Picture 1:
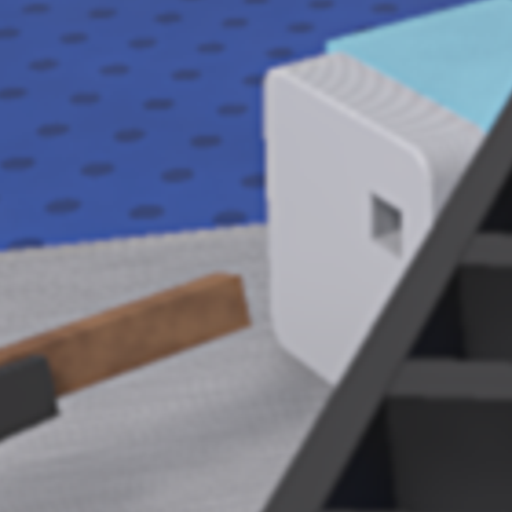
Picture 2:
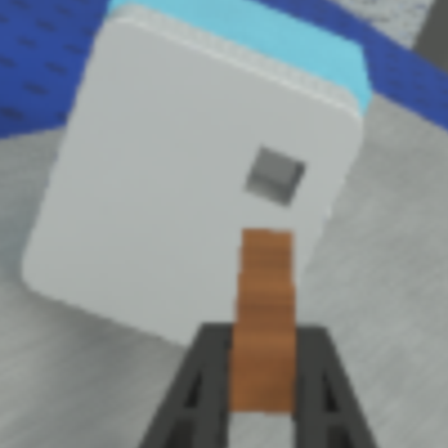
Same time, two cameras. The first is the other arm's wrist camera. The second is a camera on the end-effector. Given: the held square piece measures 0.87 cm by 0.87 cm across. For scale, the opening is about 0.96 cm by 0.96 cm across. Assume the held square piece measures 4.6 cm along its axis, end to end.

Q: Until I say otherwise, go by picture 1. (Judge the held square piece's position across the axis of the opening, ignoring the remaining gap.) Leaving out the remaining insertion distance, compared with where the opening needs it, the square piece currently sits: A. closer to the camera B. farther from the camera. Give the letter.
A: B
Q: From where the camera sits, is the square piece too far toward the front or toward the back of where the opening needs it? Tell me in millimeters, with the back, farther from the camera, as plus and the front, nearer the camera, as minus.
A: +1.6 mm
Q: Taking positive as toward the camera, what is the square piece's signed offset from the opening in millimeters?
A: -1.6 mm
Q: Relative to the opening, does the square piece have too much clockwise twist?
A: No.
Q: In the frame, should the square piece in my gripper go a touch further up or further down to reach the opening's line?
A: up
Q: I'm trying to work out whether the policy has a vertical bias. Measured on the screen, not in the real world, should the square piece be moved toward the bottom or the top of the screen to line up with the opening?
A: Top
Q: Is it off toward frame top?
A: No
